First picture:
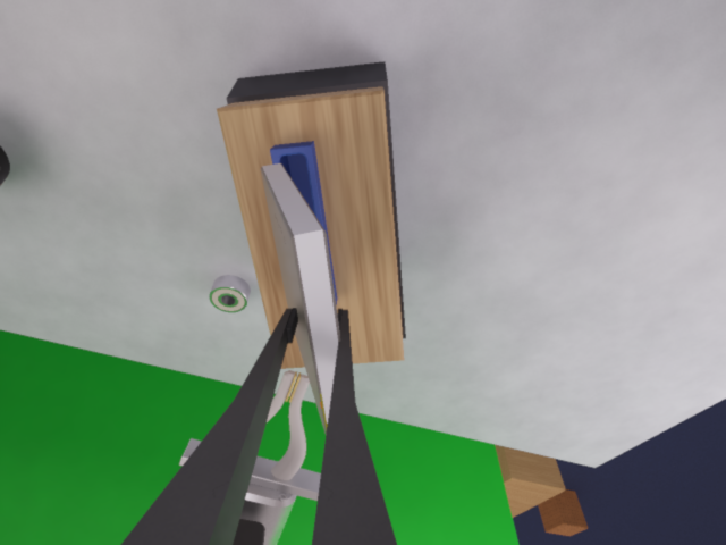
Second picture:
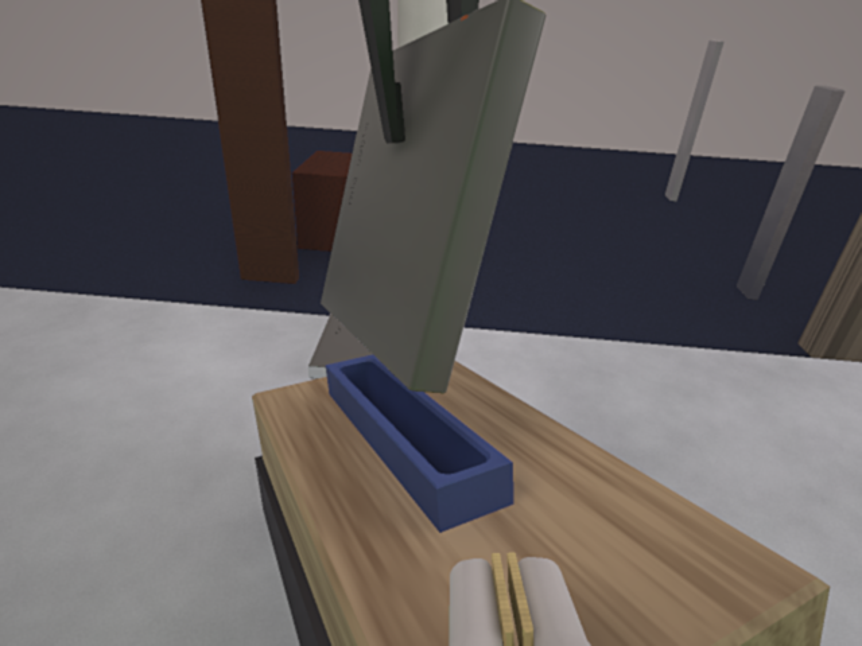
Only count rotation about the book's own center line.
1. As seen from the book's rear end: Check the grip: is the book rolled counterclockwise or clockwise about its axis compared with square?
counterclockwise
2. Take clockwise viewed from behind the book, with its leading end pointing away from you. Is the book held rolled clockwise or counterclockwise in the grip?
counterclockwise
